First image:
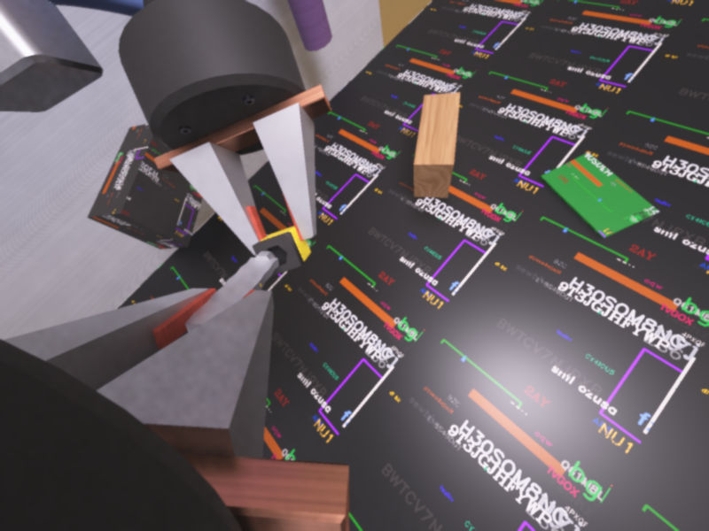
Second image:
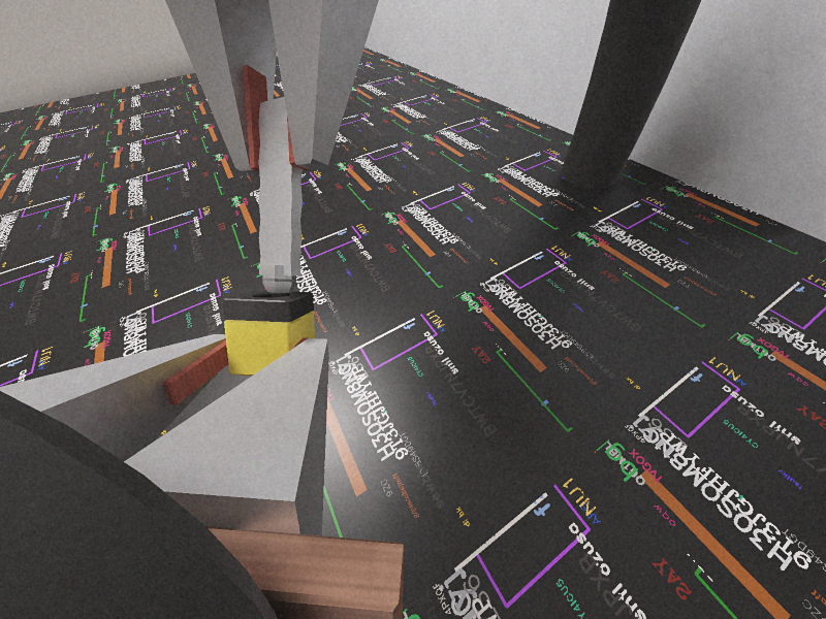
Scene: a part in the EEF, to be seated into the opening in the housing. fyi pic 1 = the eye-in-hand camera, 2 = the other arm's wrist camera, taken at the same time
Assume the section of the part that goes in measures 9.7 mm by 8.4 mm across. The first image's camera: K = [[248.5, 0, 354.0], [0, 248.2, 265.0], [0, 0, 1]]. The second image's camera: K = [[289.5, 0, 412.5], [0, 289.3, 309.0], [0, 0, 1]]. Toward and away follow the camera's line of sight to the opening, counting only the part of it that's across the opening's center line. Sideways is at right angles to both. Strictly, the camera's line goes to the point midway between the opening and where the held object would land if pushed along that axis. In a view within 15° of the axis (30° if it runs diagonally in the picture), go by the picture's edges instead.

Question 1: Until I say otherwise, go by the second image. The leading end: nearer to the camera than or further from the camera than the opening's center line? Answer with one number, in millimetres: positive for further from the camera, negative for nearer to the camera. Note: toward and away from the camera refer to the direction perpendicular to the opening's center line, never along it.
-2.6
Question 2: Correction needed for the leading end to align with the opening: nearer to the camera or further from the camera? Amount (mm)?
further, 2.6 mm
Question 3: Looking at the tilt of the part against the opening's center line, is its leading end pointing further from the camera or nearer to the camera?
nearer
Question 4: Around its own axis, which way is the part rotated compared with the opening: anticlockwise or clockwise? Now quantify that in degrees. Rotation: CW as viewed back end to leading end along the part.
clockwise, 20°
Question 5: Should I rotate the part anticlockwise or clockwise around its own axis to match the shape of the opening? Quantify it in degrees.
anticlockwise, 20°
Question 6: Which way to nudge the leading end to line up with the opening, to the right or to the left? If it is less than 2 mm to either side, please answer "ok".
left
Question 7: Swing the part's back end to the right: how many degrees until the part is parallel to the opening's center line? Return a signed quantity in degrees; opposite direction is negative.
-4
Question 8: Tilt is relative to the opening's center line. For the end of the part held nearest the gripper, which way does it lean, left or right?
right
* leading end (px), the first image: [268, 257]
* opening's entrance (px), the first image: [276, 256]
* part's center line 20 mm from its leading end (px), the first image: [252, 275]
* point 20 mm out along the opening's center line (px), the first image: [260, 270]
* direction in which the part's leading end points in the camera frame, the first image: [0.04, -0.44, 0.90]
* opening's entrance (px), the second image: [271, 294]
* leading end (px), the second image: [279, 292]
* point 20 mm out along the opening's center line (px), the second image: [266, 230]
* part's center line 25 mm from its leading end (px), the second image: [280, 210]
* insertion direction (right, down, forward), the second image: [-0.03, 0.98, 0.20]
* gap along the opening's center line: 1.2 mm
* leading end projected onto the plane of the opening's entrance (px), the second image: [280, 295]
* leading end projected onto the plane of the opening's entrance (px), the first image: [269, 256]
